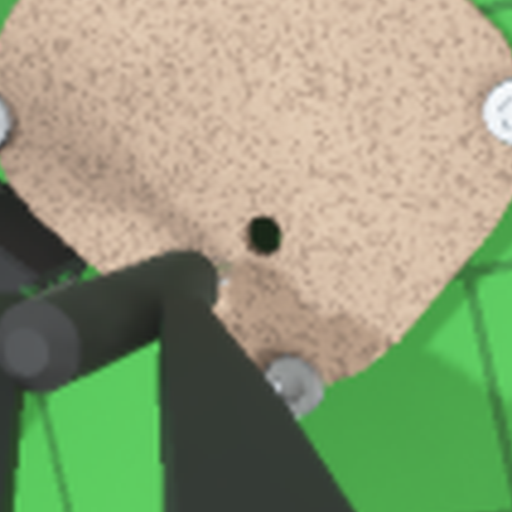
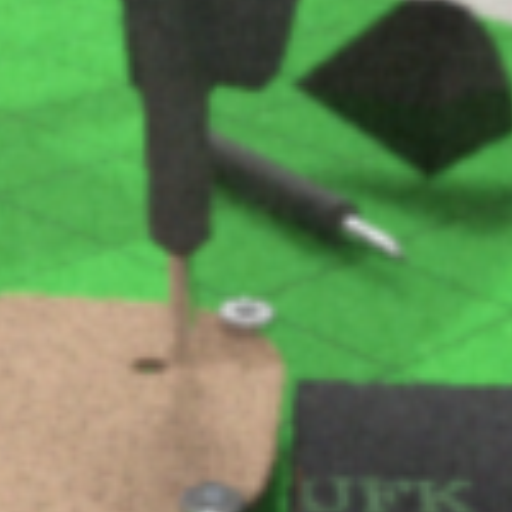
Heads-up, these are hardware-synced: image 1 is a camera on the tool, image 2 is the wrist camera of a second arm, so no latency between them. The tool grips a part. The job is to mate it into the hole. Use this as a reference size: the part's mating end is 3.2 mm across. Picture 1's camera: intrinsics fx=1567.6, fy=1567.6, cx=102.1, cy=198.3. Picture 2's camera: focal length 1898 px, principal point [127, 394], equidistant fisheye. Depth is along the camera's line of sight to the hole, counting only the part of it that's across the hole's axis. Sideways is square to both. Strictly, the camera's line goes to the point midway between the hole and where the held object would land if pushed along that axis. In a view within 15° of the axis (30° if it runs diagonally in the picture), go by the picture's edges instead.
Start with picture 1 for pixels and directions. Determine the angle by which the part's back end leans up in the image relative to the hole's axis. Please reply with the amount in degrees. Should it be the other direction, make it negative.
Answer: 2

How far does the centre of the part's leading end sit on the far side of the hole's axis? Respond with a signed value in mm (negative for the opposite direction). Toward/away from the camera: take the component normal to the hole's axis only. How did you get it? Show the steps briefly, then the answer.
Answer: Picture 1: tip at [232, 265], hole at [262, 235]
Picture 2: tip at [184, 357], hole at [149, 365]
Let g be the gap along the axis, d the offset away from picture 1's camera, and s the offset downward in picture 1
s ≈ 1.2 mm
In picture 1 it looks 4.4 mm out along the axis: 0.34 g + 0.94 d - 0.01 s = 4.4
In picture 2 it looks 1.0 mm out along the axis: 0.89 g - 0.21 d + 0.4 s = 1.0
Solving: g = 1.6 mm, d = 4.1 mm
Final answer: 4.1

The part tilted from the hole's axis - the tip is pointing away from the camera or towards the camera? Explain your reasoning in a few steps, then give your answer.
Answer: If it were straight, the part would be seen about 21° from end-on
It's seen about 19° from end-on
Its back end leans 21 - 19 = 2° towards the camera, so its tip points away from the camera
Final answer: Away
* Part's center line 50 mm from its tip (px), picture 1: [40, 346]
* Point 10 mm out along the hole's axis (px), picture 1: [233, 251]
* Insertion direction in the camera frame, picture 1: [0.39, -0.14, 0.91]
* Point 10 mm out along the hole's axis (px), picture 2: [150, 288]
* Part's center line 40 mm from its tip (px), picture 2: [172, 32]
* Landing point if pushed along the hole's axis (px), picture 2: [184, 369]
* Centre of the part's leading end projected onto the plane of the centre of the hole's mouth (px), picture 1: [237, 262]

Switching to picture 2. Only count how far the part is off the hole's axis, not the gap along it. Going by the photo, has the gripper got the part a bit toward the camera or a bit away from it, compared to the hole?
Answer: A bit toward the camera, 0.9 mm.

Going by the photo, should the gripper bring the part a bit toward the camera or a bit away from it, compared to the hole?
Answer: A bit away from the camera, 0.9 mm.

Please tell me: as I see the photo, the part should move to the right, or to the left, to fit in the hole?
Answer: To the left

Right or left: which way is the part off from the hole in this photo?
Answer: It's off to the right.

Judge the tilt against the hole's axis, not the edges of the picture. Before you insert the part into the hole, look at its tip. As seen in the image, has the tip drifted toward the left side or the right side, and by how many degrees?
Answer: The right side, 3 degrees

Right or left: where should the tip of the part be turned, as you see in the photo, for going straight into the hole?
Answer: left
